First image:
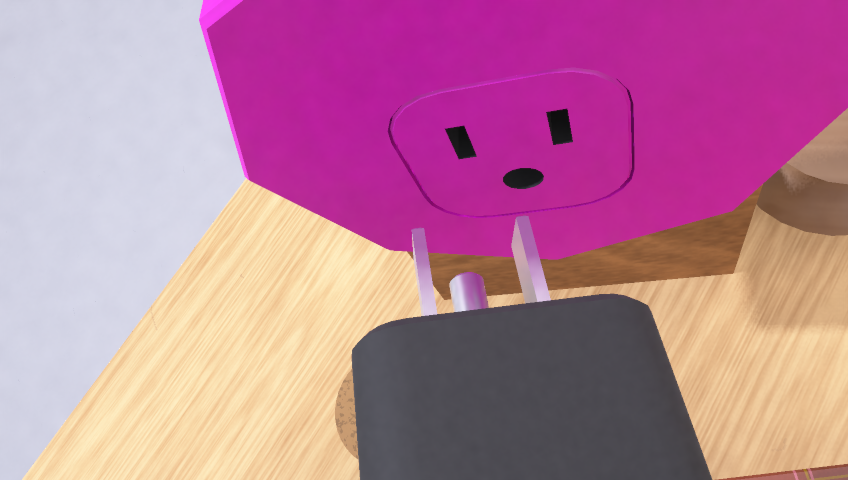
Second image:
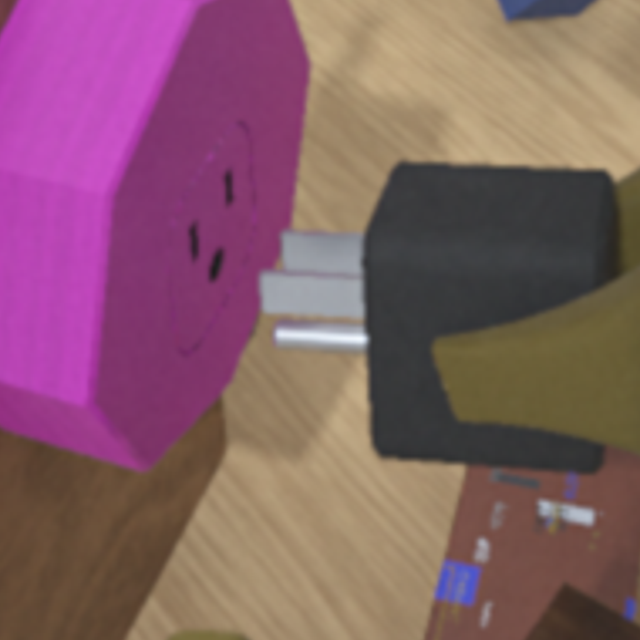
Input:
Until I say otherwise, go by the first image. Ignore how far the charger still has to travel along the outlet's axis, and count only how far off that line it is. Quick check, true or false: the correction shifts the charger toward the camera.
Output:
True
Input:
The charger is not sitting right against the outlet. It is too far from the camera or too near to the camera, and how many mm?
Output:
Too far from the camera, by 3.1 mm.
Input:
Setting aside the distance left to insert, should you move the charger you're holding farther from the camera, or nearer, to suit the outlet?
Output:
Nearer
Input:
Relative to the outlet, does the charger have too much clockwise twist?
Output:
Yes.
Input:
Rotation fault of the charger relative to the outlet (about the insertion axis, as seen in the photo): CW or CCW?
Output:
CW
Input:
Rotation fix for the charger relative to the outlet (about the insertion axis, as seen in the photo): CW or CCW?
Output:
CCW
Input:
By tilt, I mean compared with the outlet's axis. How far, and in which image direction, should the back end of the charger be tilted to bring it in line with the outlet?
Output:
9° to the left
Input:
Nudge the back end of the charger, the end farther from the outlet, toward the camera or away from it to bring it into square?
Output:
Away from it
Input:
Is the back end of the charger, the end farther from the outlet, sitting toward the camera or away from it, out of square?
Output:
Toward the camera
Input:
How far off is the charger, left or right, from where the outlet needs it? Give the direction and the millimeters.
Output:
6.9 mm left
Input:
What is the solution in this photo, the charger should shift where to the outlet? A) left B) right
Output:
B
